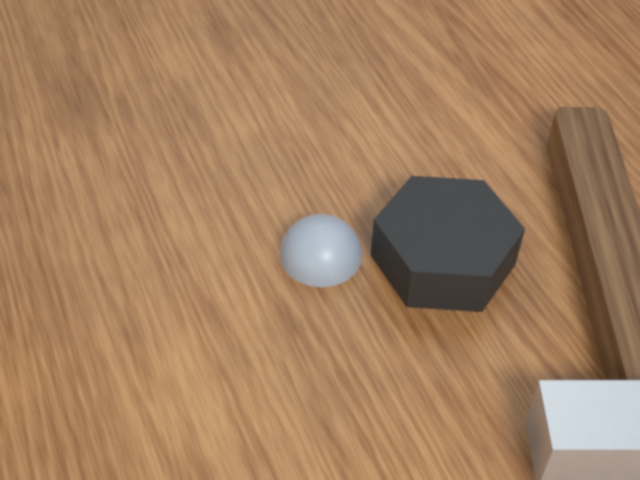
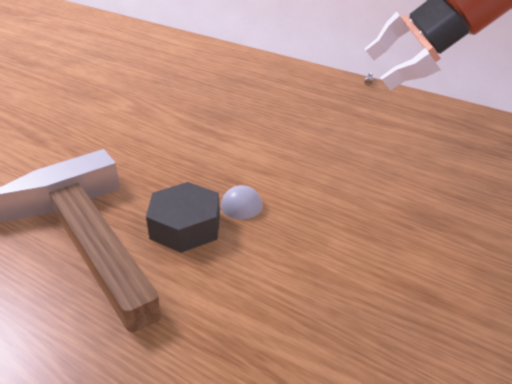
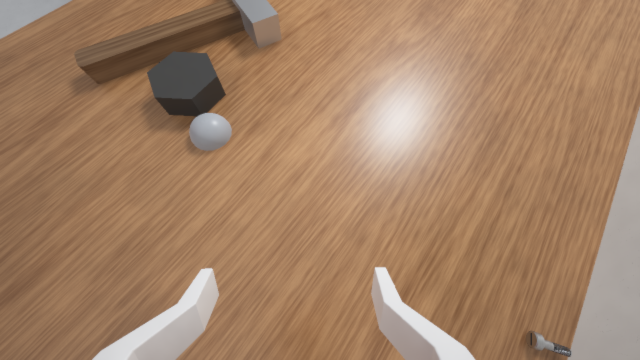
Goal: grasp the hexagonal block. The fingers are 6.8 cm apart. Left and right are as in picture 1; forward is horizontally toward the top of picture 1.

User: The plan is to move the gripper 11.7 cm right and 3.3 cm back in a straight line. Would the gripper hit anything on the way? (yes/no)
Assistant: no
